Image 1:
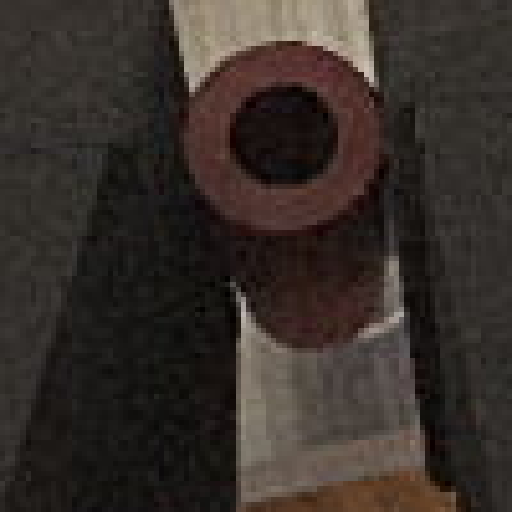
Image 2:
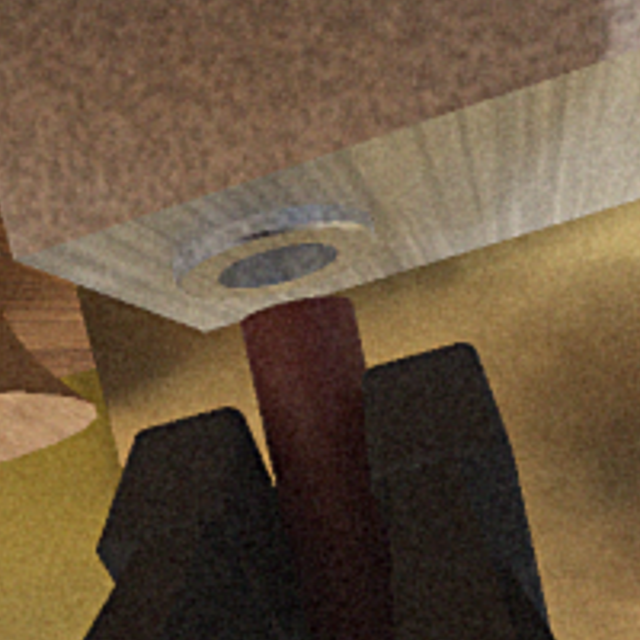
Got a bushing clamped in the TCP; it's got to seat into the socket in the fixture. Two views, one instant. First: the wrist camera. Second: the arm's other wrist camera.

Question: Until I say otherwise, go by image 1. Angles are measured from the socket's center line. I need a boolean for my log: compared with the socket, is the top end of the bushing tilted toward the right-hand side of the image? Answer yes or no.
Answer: yes
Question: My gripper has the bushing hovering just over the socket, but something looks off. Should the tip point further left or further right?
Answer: Further right.
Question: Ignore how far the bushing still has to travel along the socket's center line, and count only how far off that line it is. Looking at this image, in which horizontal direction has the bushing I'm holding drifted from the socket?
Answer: To the left.
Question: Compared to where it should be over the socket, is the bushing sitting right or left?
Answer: left
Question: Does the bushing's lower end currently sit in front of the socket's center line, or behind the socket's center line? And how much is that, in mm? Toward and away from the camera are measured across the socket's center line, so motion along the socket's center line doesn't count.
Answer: In front, 6 mm
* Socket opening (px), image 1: (331, 209)
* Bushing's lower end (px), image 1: (313, 278)
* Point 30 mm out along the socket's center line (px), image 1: (290, 55)
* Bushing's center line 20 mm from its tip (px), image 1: (296, 197)
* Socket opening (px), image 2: (278, 267)
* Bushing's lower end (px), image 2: (296, 314)
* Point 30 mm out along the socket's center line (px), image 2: (356, 564)
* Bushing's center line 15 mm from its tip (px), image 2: (332, 478)
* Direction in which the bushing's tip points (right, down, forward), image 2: [-0.21, -0.98, 0.00]
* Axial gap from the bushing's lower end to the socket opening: 6 mm
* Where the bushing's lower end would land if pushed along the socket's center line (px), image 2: (278, 243)
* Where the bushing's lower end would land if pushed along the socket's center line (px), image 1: (320, 298)
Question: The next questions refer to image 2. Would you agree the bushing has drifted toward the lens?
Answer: Yes
